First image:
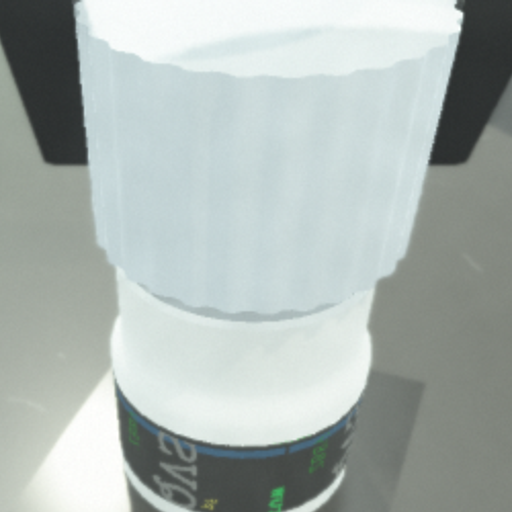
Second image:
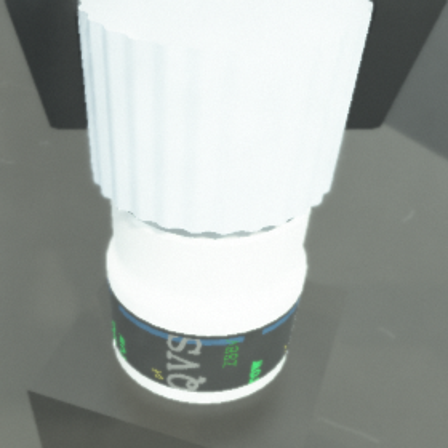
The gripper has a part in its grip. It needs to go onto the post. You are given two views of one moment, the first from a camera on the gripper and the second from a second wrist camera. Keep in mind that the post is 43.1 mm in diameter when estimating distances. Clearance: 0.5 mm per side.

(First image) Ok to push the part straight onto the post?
Yes. It's lined up and straight, so guide it straight on.
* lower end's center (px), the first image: (250, 221)
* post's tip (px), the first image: (247, 245)
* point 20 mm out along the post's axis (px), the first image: (255, 119)
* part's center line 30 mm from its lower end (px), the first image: (265, 6)
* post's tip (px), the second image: (211, 182)
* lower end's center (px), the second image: (211, 164)
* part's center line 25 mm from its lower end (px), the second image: (220, 30)
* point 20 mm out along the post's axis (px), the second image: (218, 84)
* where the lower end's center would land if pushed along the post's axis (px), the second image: (209, 182)
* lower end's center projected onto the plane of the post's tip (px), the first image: (248, 245)
